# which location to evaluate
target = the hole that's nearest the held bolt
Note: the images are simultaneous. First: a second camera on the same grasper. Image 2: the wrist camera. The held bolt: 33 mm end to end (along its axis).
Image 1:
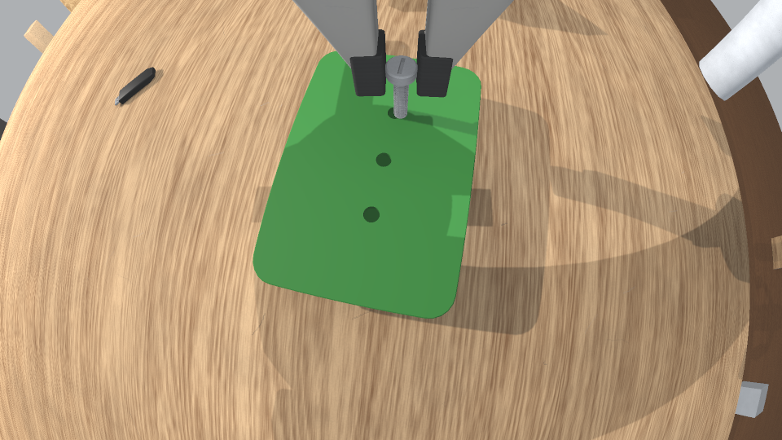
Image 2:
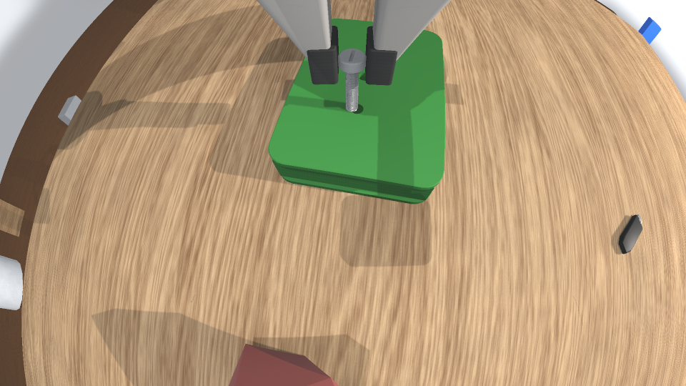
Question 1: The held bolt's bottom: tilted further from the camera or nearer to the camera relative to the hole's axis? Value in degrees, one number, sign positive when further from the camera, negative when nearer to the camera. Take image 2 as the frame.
-2

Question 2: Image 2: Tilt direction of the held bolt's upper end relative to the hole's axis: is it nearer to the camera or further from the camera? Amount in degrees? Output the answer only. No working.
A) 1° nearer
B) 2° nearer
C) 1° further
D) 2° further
D

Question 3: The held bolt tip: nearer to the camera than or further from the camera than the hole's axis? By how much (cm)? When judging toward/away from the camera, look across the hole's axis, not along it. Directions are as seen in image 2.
0.0 cm

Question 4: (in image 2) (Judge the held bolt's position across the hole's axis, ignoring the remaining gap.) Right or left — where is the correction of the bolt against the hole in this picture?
Right

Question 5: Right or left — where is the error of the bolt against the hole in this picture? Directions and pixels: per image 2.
Left
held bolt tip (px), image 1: [400, 113]
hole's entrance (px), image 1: [394, 112]
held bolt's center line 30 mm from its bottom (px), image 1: [401, 70]
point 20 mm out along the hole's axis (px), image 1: [394, 84]
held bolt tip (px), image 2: [351, 107]
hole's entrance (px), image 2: [356, 108]
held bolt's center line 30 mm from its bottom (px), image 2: [352, 60]
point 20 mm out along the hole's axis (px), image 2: [357, 80]
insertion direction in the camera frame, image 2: [0.01, 0.33, 0.94]
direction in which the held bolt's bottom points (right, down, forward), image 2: [0.00, 0.37, 0.93]
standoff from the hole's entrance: 0.0 cm
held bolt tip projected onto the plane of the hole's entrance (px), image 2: [351, 108]
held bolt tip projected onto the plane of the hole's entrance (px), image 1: [400, 113]

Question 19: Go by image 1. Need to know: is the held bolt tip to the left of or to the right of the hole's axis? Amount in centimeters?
right, 0.3 cm

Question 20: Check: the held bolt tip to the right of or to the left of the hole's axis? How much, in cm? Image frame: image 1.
right, 0.3 cm
